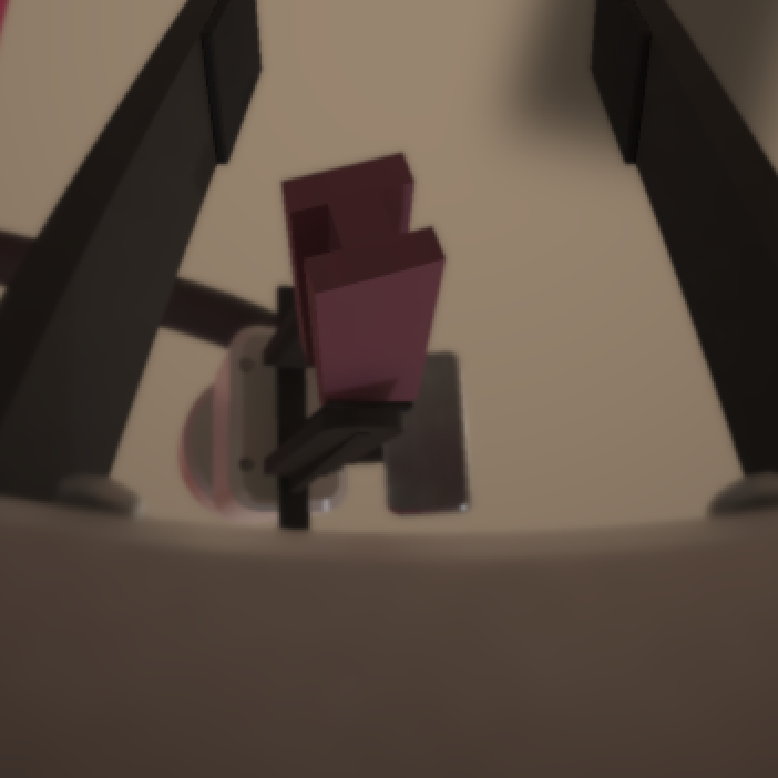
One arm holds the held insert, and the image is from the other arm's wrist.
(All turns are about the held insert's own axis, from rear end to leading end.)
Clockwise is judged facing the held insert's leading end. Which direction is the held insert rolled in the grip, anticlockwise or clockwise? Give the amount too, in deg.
anticlockwise, 15 deg
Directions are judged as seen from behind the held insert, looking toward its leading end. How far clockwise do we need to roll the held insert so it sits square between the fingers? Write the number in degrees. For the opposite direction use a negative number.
-15
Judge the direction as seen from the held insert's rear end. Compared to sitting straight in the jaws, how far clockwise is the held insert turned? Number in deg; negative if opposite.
+15
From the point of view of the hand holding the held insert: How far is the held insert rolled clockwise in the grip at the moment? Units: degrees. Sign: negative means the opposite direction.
+15
